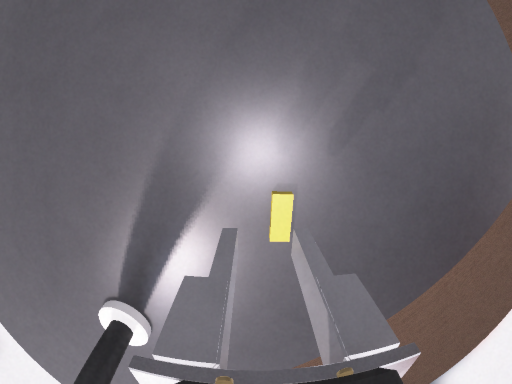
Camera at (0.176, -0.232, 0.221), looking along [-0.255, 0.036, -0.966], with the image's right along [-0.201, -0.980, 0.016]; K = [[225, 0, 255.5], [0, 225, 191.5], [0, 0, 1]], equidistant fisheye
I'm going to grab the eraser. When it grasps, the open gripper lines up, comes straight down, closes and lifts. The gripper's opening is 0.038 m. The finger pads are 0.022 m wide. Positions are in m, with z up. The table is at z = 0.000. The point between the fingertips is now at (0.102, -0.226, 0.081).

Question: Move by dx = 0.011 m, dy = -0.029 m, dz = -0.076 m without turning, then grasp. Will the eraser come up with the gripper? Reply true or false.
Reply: true

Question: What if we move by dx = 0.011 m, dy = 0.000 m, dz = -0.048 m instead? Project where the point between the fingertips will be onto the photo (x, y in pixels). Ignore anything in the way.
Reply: (259, 205)

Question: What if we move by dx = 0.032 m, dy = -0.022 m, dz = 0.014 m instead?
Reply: (292, 197)

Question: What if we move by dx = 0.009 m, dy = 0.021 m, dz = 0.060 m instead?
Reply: (223, 292)

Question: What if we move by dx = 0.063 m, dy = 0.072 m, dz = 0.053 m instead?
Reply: (98, 197)

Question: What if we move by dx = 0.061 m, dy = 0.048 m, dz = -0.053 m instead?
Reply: (195, 161)

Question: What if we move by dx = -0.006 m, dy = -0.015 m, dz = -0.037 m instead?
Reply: (281, 224)

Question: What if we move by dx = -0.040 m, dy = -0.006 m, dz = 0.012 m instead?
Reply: (283, 293)

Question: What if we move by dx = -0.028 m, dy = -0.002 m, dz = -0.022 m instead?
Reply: (271, 257)
